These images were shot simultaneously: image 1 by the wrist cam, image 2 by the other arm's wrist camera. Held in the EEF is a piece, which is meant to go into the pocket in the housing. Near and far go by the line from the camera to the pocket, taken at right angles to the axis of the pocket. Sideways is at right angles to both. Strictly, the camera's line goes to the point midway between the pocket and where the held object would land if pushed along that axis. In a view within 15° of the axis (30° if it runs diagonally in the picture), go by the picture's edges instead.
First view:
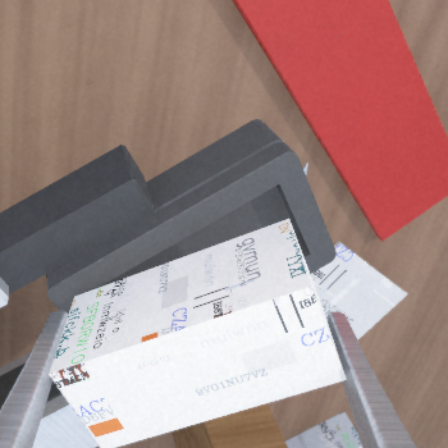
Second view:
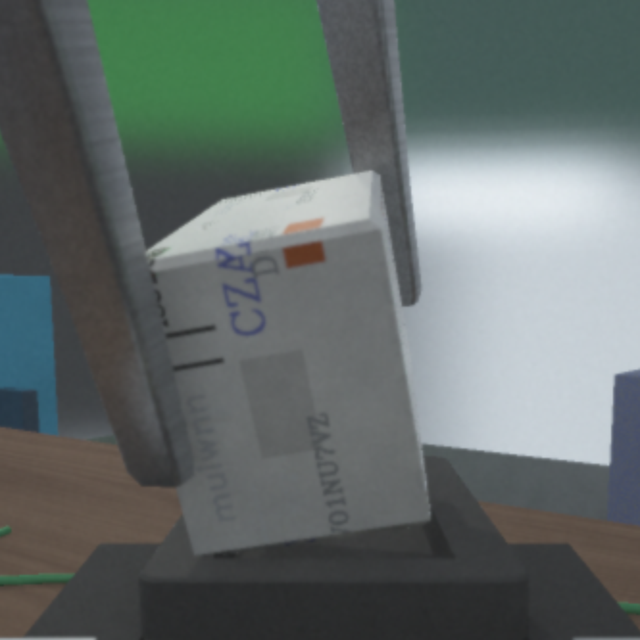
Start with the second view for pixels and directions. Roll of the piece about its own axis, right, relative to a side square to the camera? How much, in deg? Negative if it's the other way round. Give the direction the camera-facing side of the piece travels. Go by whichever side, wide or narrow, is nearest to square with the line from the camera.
-7
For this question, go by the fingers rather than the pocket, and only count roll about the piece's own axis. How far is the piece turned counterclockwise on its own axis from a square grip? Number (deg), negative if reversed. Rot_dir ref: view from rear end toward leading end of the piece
23
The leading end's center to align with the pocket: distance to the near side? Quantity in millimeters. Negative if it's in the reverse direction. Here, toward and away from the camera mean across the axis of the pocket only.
-3
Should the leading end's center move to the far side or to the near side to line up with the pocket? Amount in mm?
Far side, 3 mm
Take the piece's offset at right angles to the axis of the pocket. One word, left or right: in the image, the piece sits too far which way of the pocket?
left
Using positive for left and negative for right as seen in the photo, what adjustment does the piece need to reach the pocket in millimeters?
-1 mm
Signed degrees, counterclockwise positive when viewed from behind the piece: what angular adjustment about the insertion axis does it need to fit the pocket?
+4
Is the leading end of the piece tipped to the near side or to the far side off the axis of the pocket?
Far side
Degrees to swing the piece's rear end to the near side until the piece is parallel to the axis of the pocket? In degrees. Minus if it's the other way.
-12
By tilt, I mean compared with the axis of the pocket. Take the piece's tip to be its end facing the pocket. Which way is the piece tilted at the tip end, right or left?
Right
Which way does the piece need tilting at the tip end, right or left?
Left
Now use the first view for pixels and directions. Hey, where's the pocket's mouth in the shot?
(200, 274)
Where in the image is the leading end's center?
(196, 296)
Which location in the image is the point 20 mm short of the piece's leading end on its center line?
(196, 347)
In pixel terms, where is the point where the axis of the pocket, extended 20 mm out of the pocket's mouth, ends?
(223, 323)
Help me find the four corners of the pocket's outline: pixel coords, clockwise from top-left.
(81, 297), (279, 184), (310, 254), (130, 354)
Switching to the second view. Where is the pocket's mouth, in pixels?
(334, 499)
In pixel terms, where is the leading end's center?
(327, 445)
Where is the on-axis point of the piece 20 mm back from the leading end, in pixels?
(295, 294)
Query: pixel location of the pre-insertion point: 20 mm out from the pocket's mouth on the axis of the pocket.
(334, 349)
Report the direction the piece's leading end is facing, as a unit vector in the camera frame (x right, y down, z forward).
[0.19, 0.92, 0.35]
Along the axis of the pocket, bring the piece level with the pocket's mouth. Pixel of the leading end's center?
(327, 504)
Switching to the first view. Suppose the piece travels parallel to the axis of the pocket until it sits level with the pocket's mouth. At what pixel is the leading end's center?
(188, 278)
